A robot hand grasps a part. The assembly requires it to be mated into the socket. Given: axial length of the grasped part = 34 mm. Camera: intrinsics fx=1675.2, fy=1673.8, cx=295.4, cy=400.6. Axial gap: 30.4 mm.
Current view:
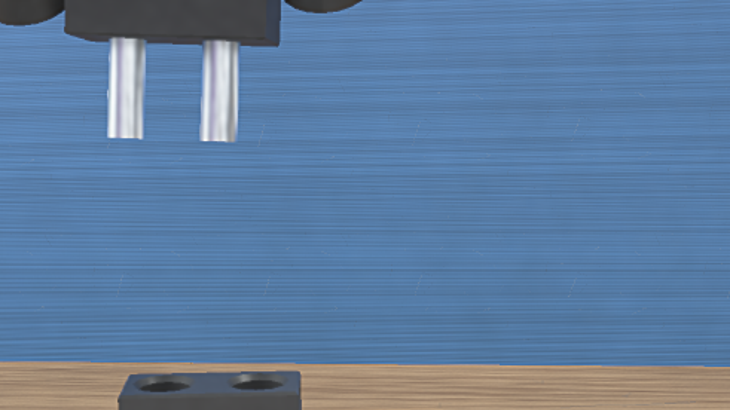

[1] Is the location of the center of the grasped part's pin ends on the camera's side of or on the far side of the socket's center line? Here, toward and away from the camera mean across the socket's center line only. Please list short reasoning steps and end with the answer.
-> Tip at (171, 139), socket at (211, 382)
Gap along the axis ≈ 30.4 mm
Pushed straight in, it lands at (183, 370)
Its miss has a component of 13.4 px away from the camera
Scale that way ≈ 2.02 px/mm
Offset = 13.4 / 2.02 = 6.6 mm
=> Far side

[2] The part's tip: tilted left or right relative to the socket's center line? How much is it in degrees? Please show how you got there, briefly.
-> Tip at (171, 139)
10 mm back along its center line: (173, 59)
If it were straight, that would be at (167, 59)
The difference has a component of 6.0 px right
At about 7.97 px/mm, that's 6.0 / 7.97 = 0.8 mm
Its rear end leans asin(0.8 / 10) = 5° that way, so its tip points left
=> Left, 5°

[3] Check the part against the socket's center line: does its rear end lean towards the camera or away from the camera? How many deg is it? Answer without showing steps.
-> Away, 8°

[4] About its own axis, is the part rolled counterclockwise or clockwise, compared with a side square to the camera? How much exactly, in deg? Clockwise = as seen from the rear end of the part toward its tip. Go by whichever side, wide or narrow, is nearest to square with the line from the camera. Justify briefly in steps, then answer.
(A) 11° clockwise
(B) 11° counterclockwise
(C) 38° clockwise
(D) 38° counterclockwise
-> Across its tip, its midline runs from (108, 137) to (236, 142)
Square to the camera, that would run from (106, 137) to (236, 142)
So it's rolled about 11° clockwise
=> A

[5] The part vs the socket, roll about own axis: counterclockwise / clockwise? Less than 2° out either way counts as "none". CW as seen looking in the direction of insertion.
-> Clockwise

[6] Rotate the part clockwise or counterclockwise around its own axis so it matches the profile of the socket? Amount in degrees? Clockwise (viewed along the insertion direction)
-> Counterclockwise, 6°

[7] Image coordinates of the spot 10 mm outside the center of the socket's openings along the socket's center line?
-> (207, 306)

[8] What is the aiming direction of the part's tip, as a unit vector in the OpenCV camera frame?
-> [-0.04, 0.99, 0.14]

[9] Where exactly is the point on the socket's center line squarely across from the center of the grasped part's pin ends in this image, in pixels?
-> (200, 145)
